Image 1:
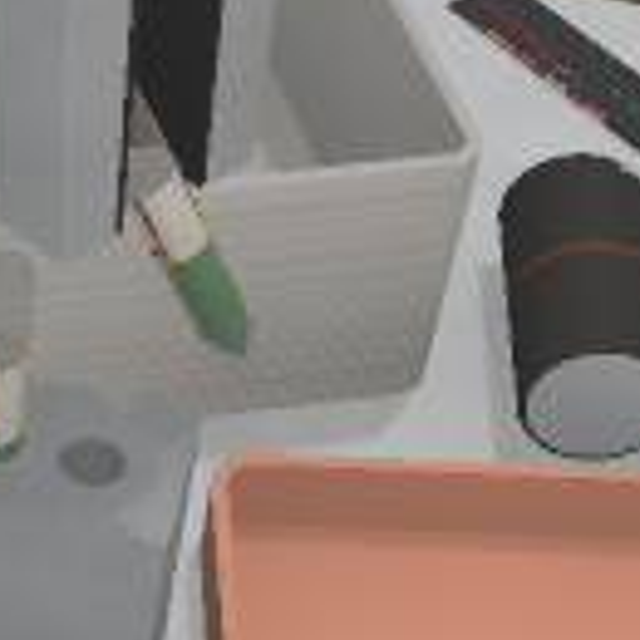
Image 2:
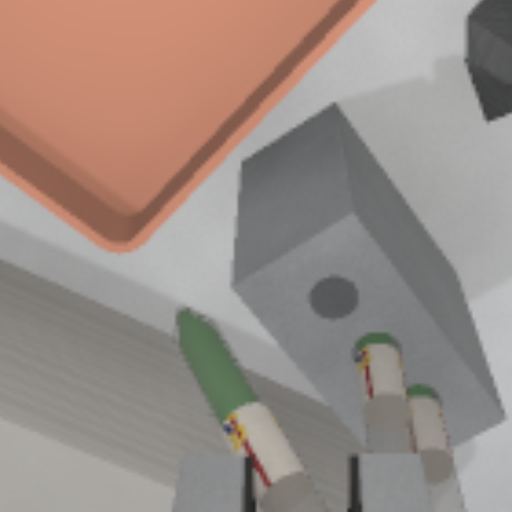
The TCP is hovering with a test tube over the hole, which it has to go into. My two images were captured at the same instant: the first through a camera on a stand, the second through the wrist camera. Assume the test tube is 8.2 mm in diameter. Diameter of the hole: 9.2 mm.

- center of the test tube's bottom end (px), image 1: (241, 354)
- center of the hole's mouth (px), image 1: (92, 462)
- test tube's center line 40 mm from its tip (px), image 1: (150, 184)
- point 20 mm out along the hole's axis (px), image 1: (106, 355)
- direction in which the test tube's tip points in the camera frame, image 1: [0.41, 0.50, 0.76]
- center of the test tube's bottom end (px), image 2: (181, 309)
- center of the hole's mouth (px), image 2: (334, 298)
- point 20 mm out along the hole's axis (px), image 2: (341, 364)
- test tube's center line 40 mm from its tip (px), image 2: (278, 480)
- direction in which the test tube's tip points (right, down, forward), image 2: [-0.44, -0.49, 0.75]
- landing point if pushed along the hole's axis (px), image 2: (183, 295)
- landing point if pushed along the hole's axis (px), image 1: (237, 377)

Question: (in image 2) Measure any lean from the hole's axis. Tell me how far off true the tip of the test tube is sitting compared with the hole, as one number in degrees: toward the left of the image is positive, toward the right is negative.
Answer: 26°

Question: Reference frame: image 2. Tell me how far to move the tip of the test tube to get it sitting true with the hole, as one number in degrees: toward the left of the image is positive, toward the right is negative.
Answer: -26°

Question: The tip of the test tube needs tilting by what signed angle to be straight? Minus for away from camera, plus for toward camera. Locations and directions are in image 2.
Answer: -9°

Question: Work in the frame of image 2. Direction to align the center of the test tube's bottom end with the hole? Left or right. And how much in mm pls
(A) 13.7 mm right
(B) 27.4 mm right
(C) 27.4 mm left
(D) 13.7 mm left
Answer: B

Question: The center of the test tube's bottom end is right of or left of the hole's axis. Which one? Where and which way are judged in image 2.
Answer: left
